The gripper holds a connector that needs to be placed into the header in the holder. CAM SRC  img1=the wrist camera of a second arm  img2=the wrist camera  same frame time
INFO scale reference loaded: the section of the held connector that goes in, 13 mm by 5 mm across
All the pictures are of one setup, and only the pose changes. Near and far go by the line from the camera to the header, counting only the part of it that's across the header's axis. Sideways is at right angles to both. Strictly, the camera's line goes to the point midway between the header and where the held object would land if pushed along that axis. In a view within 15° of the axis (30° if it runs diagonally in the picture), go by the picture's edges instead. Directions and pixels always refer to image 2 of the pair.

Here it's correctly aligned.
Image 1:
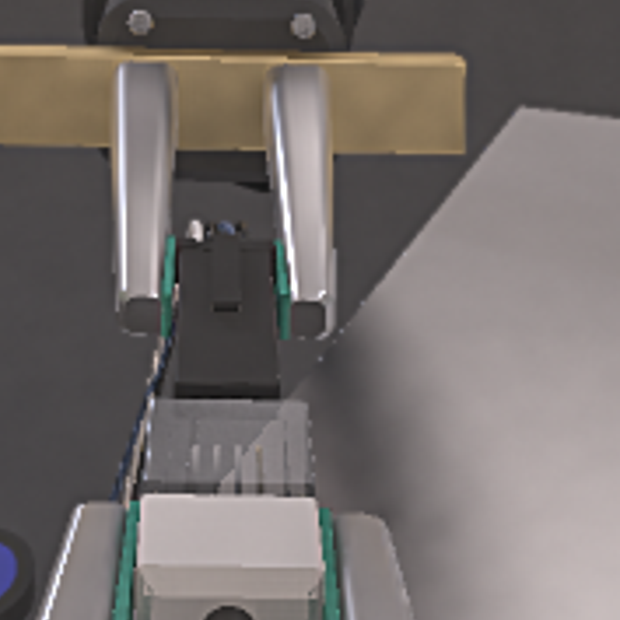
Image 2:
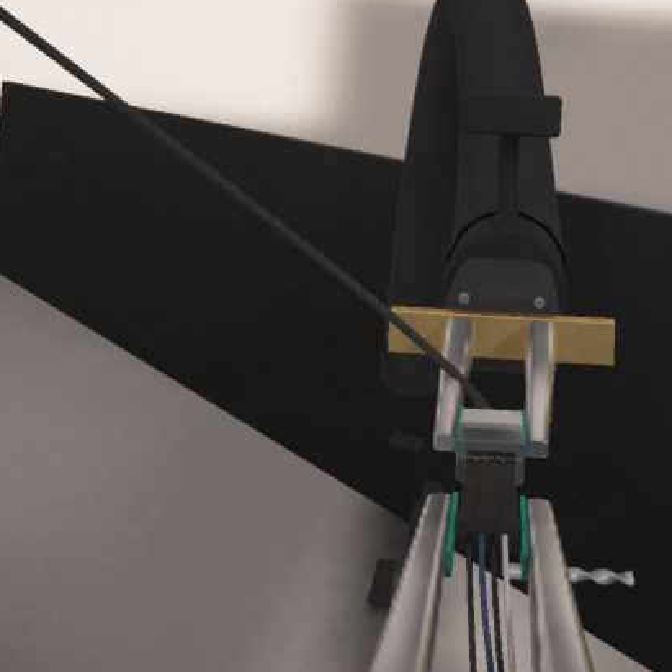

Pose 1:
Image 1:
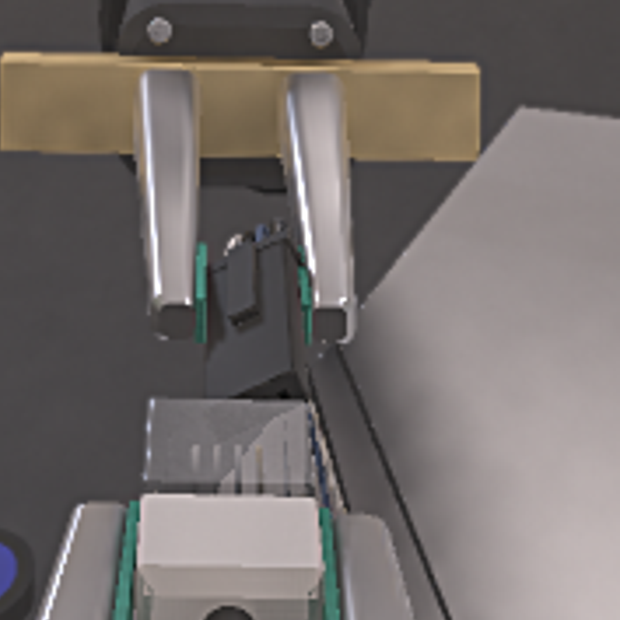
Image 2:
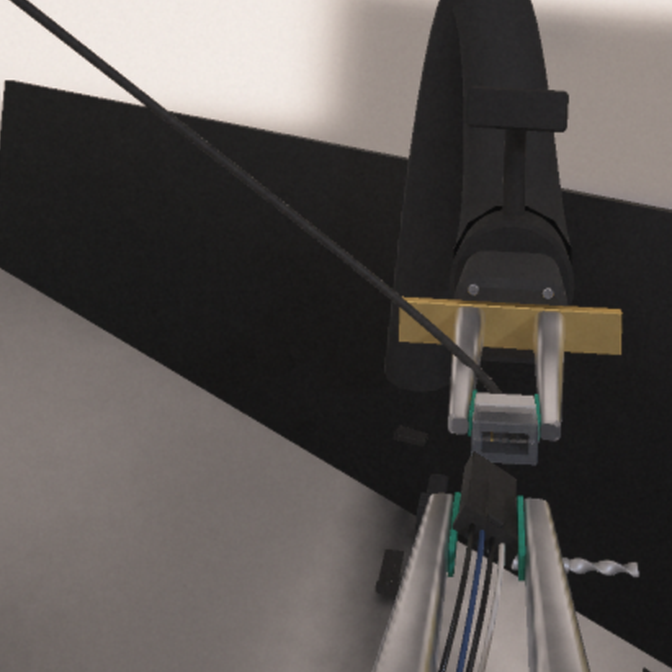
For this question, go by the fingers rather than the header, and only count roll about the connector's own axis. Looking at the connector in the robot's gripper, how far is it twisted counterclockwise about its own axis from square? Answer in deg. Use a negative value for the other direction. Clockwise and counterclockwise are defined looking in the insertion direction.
-29

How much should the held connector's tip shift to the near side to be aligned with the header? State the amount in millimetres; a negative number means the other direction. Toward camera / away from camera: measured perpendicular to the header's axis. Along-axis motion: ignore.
3.5

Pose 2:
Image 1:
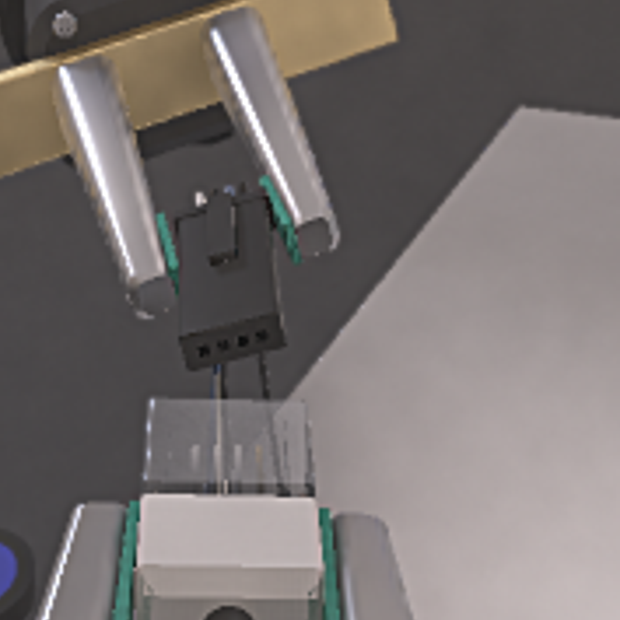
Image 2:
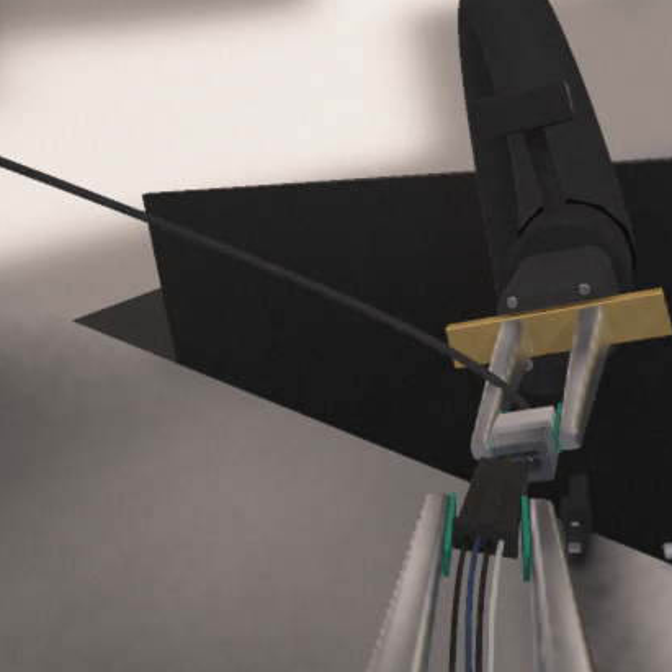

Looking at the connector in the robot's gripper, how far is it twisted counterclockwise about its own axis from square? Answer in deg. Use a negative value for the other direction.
1

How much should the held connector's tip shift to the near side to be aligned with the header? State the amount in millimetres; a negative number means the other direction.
-2.8

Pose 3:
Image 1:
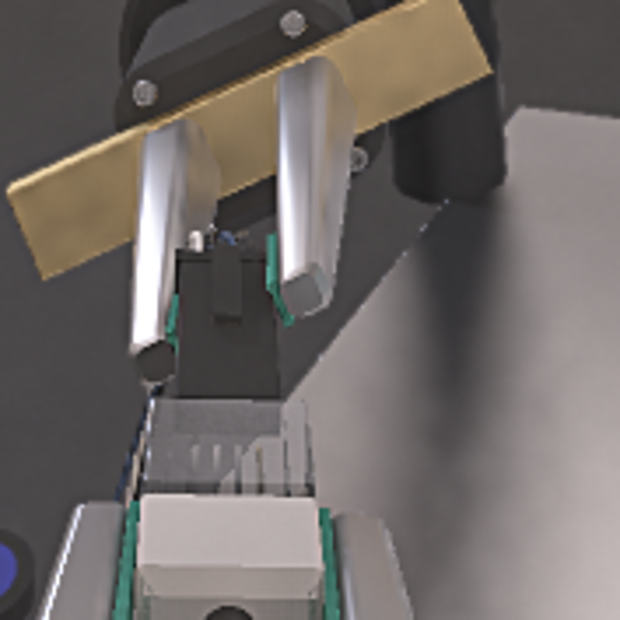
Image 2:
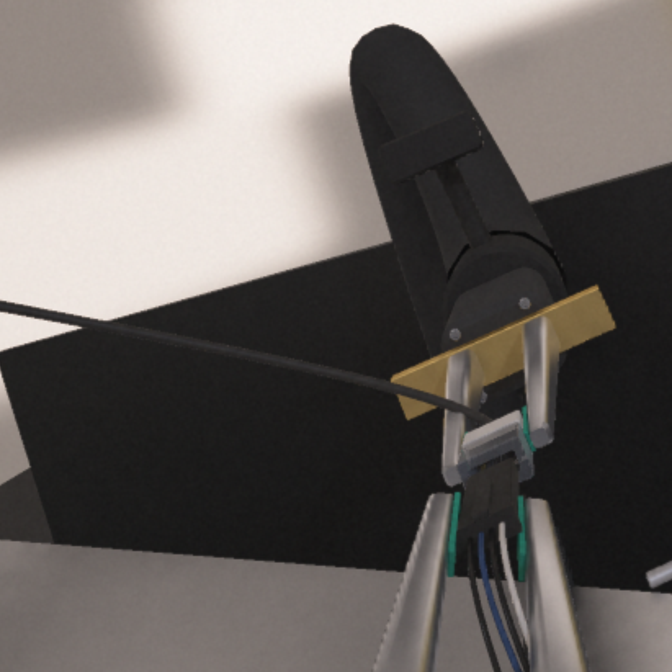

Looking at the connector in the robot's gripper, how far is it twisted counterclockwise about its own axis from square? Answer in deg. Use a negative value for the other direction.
26

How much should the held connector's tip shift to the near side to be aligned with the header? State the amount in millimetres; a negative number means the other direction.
0.1
